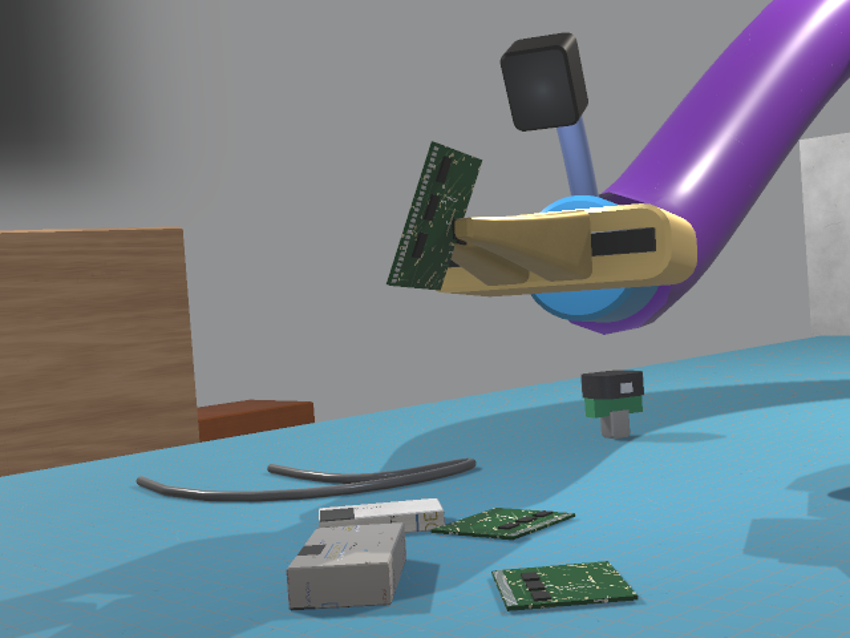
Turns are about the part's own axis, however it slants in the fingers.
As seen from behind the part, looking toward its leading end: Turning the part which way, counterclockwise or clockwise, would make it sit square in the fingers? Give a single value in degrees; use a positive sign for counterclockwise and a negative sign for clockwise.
-22
